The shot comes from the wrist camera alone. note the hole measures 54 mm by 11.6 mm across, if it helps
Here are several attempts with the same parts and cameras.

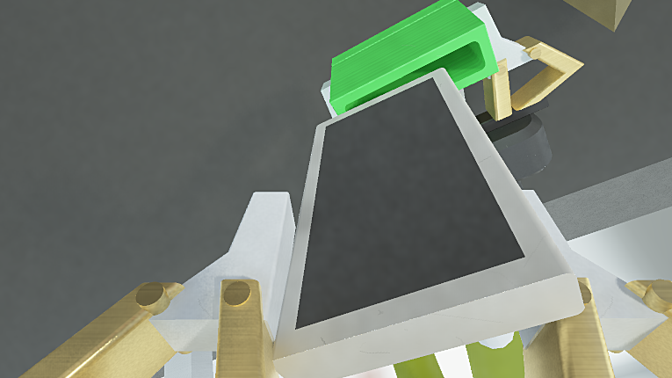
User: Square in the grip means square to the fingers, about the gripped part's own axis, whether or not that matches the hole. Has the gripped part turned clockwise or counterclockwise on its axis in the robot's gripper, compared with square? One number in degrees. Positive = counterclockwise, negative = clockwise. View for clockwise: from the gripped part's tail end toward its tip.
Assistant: 25.7
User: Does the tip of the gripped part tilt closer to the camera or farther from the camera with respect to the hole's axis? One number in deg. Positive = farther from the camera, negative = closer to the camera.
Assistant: 3.2
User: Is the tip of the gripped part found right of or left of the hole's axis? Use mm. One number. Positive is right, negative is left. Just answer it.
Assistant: -13.2
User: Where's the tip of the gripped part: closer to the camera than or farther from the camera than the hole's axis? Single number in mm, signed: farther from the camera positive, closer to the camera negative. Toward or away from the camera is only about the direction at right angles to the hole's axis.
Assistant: 2.9
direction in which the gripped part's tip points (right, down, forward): [0.01, -0.55, 0.84]
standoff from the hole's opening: 4.0 mm

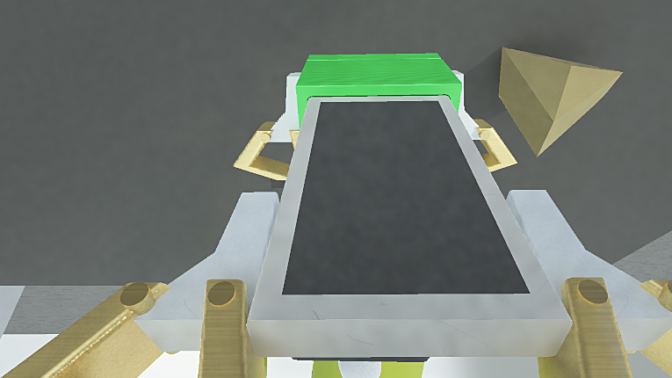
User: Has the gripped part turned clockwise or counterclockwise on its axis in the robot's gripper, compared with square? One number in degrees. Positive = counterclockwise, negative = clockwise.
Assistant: 0.0
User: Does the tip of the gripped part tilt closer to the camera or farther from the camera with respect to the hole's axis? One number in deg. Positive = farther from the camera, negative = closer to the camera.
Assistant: -2.9
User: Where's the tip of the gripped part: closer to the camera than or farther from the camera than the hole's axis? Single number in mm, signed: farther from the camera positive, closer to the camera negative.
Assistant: -0.4
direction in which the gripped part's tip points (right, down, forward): [0.01, -0.55, 0.84]
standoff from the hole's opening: 0.5 mm

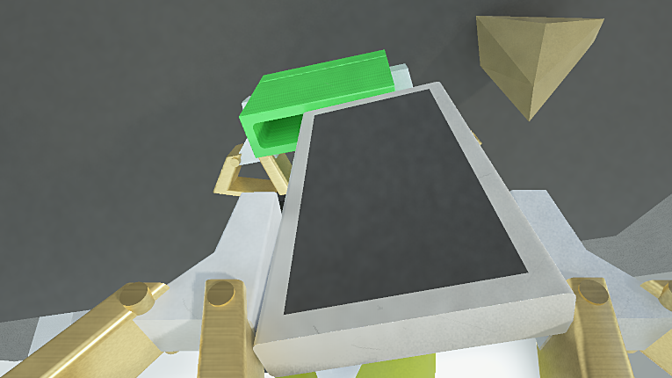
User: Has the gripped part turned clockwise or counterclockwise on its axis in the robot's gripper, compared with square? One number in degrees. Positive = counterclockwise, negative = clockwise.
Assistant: 12.4
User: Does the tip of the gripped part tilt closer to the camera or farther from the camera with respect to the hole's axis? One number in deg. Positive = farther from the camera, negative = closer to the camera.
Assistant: 0.1
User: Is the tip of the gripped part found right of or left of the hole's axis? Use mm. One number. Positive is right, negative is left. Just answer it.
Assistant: 19.9
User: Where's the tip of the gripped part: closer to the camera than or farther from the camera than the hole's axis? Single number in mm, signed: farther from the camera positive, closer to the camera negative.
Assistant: -7.8
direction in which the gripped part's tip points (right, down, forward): [-0.02, -0.54, 0.84]
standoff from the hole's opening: 2.7 mm

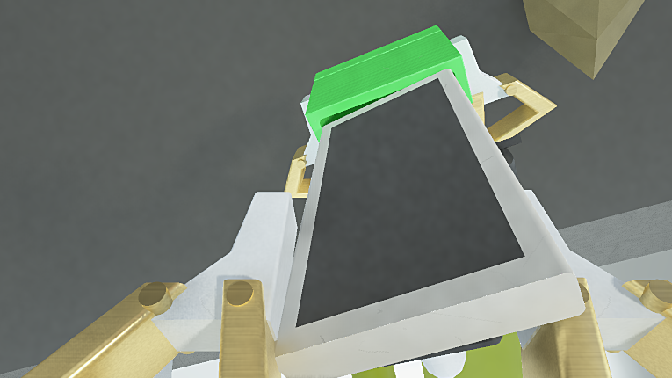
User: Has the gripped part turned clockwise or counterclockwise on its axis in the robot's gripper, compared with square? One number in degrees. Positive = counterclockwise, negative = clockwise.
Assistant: 26.5
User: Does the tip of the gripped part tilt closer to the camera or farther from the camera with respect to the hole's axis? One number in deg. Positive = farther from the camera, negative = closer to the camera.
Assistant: 0.7
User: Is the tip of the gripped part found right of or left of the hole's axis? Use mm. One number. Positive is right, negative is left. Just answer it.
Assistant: -0.2
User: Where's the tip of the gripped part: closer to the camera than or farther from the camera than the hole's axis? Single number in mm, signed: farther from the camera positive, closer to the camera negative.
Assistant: -0.2
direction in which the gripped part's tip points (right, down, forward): [0.03, -0.54, 0.84]
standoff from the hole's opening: 1.3 mm

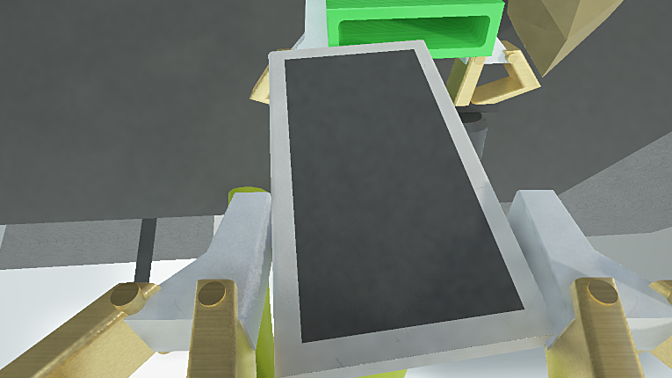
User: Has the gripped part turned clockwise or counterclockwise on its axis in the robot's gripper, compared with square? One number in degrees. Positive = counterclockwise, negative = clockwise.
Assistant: -1.4
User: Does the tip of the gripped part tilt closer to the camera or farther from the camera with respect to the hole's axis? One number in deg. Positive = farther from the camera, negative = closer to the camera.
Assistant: -11.3
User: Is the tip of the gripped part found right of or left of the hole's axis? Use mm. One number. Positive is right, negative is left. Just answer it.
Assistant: -24.2
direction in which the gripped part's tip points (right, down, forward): [-0.15, -0.78, 0.61]
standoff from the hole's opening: 10.2 mm

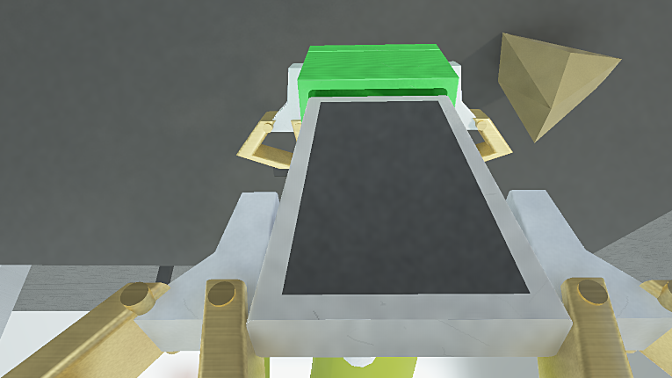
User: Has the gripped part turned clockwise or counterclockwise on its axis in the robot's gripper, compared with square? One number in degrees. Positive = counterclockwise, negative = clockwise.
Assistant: 0.0
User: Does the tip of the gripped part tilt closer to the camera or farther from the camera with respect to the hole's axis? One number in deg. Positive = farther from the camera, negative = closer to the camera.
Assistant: 0.0
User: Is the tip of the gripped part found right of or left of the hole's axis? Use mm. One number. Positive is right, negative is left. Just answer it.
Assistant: 0.0
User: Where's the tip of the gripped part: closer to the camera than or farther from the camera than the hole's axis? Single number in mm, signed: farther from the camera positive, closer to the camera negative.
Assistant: 0.0
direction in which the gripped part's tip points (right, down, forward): [0.01, -0.55, 0.84]
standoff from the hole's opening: 6.3 mm

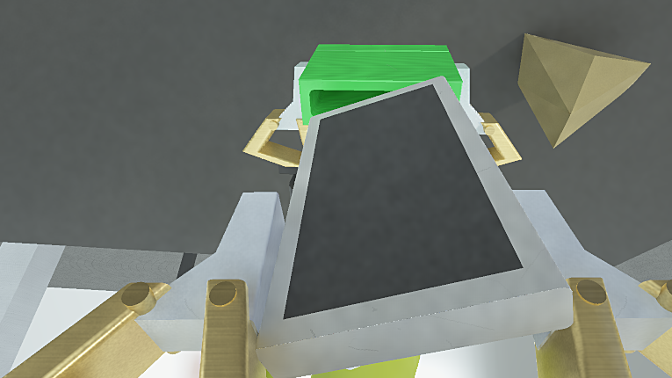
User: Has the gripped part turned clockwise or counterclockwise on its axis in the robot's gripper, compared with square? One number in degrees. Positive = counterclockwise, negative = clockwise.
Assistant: 17.8
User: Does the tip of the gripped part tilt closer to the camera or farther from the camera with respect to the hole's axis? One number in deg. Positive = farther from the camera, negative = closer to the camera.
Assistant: 0.7
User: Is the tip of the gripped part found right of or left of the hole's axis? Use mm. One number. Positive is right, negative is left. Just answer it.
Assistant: 0.0
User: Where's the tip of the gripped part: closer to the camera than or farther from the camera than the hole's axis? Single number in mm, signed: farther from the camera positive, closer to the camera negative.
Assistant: 0.0
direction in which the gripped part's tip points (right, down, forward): [0.01, -0.55, 0.84]
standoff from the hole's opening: 4.2 mm

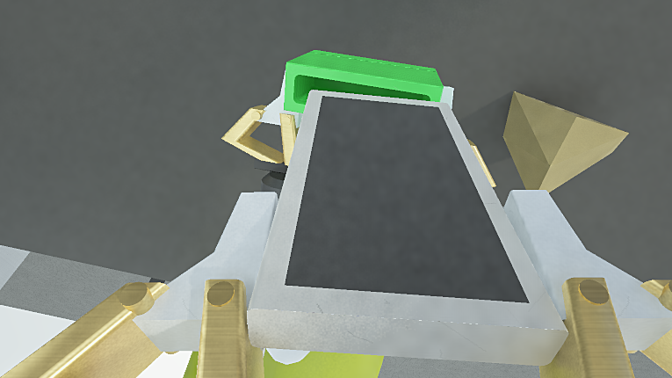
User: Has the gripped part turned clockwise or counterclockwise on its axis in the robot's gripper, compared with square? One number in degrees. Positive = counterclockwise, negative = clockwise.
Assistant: -6.6
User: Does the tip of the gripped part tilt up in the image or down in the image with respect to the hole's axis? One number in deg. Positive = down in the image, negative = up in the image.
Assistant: -9.5
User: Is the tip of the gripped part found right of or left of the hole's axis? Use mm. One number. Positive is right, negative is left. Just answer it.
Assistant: 7.6
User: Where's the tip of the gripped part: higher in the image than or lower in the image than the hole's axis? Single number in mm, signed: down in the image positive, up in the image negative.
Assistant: 2.2
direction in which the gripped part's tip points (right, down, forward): [0.01, -0.55, 0.84]
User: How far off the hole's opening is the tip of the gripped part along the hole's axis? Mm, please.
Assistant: Hard to tell from nearly end-on: about 0 to 15 mm. A side view would help.
